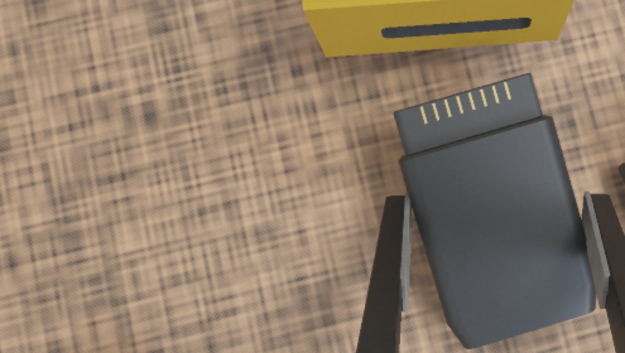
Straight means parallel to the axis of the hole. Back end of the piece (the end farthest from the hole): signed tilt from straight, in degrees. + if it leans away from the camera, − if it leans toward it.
15°
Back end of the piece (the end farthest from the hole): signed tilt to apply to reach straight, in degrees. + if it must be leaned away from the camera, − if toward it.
-15°
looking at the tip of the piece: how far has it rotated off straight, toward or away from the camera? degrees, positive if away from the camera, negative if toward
-15°
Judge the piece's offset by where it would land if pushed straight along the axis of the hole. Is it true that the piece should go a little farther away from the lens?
No
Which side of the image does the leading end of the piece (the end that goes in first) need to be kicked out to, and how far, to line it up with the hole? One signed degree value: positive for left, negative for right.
-11°
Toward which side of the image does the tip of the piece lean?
Left
